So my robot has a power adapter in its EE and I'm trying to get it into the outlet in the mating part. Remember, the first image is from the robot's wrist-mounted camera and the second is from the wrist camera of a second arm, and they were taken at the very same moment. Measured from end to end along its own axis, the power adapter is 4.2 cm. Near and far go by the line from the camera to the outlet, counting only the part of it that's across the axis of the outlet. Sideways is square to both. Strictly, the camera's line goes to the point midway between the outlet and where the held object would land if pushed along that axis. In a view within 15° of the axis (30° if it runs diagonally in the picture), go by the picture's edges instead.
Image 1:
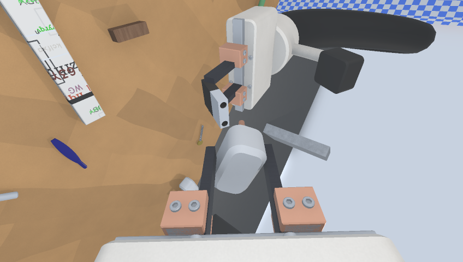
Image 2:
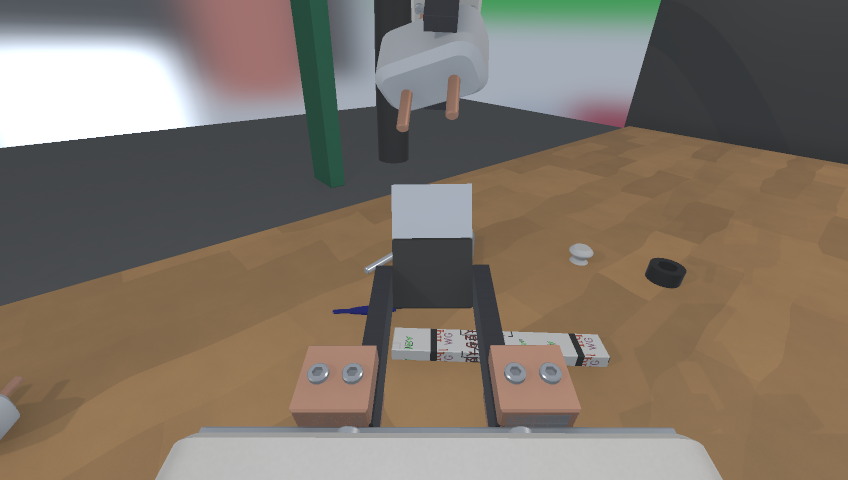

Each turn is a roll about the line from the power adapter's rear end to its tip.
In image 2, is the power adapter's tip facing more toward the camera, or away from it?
Toward
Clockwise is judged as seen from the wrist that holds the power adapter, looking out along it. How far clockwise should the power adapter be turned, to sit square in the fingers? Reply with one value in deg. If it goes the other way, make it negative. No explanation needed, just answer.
-24
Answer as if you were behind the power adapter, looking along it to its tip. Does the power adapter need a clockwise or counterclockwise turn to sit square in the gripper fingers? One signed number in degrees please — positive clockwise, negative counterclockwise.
-24
